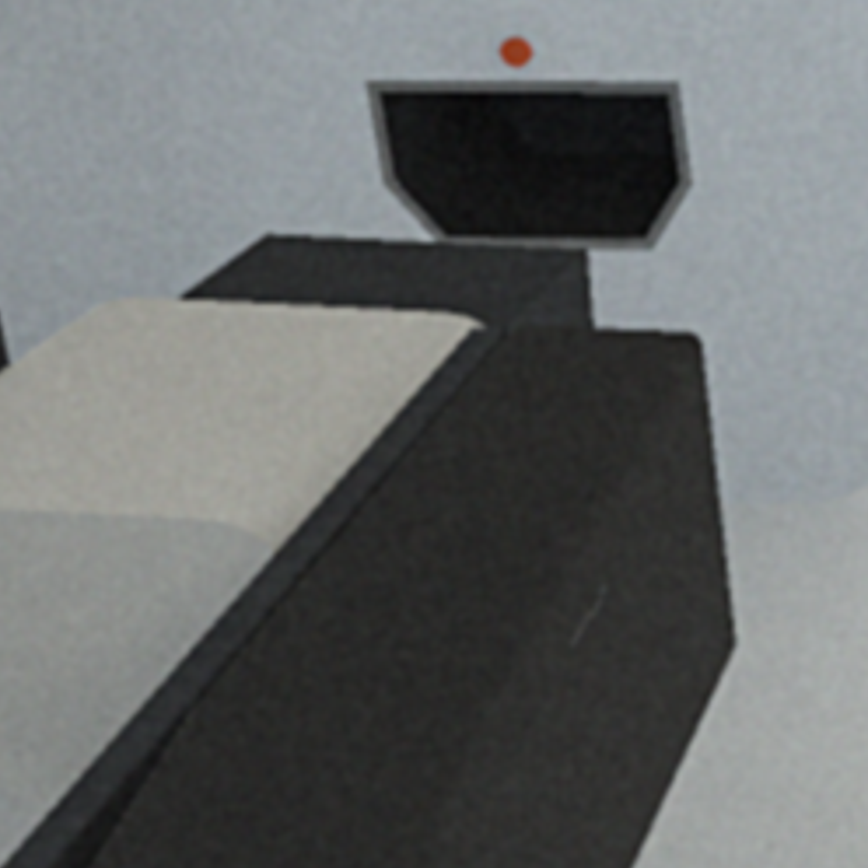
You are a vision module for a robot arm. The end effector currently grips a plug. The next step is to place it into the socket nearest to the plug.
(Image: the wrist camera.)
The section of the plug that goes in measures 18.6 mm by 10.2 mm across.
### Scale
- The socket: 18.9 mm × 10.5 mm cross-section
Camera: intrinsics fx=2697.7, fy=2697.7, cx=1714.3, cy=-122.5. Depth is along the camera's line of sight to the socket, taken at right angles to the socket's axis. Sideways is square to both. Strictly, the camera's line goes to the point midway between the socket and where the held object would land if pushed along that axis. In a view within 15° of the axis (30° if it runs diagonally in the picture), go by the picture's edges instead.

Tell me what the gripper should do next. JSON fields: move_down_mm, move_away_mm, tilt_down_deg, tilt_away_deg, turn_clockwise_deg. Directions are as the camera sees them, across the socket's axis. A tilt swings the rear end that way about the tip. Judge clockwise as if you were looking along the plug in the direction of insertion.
{"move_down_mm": -2.5, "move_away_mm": 2.5, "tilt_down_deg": 3, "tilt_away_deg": 1, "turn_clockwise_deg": -2}
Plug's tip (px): (437,320)
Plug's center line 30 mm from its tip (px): (124,594)
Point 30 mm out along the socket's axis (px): (298,393)
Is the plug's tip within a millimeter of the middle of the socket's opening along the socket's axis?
No
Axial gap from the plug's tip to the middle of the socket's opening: 2.13 cm
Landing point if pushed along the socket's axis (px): (589,167)
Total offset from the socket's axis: 0.36 cm
